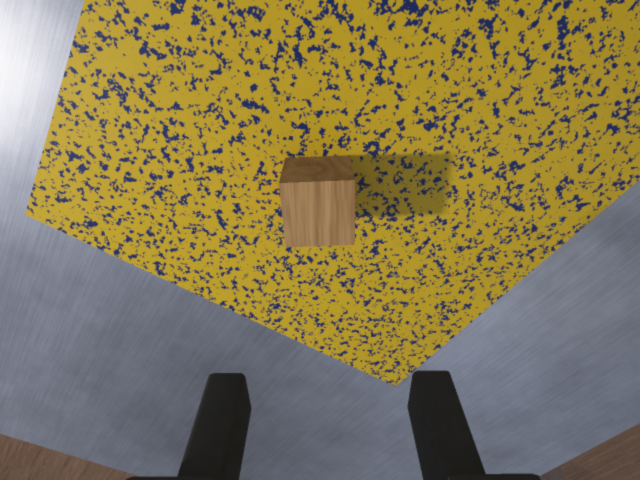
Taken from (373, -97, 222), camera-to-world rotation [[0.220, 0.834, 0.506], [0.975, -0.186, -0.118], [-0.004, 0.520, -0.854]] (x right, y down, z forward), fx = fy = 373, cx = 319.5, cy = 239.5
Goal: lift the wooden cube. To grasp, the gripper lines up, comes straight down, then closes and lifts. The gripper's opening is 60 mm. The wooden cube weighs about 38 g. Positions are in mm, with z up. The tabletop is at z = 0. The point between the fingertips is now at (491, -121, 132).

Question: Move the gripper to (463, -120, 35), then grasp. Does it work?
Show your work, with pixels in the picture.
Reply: Open fingertips: (262, 209) and (370, 207)
Their height above the table: 35 mm
Way in: clear.
The fingers overlap it by 5 mm from their tips.
Width at the pads: 39 mm
Once gripped, the pads press on it head-on.
Weight: about 38 g
Center of mass: (318, 199), 2 mm horizontally from the middle of where it's gripped
The pads can hold that.
Answer: Yes.

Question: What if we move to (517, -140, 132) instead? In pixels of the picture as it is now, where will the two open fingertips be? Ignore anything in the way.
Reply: (225, 437) and (369, 435)
